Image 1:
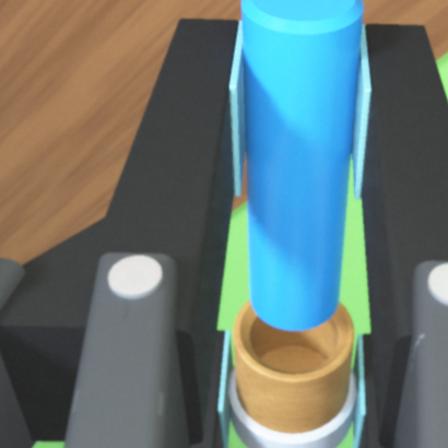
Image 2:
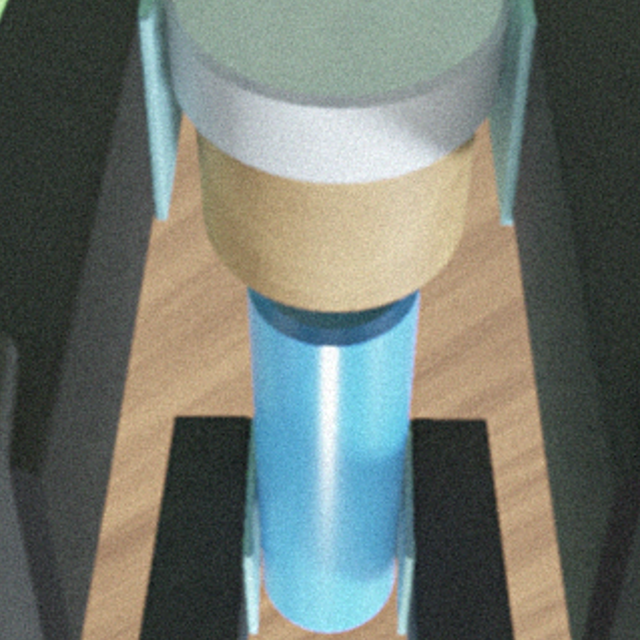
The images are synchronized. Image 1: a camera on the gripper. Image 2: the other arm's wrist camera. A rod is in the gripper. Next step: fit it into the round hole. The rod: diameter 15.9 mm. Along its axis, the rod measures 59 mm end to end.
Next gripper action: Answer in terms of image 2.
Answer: It's lined up and straight, so push it straight in.
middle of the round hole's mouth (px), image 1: (294, 328)
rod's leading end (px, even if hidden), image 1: (294, 298)
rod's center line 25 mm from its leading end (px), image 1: (297, 194)
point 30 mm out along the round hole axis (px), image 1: (297, 209)
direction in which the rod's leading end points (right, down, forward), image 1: [-0.03, 0.77, 0.64]
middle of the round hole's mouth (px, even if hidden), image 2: (334, 208)
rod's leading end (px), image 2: (333, 268)
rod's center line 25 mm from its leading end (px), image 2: (331, 418)
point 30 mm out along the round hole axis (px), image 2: (331, 400)
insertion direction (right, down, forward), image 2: [0.03, -0.69, -0.72]
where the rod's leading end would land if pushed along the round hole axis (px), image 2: (334, 208)
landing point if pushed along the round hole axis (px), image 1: (294, 328)
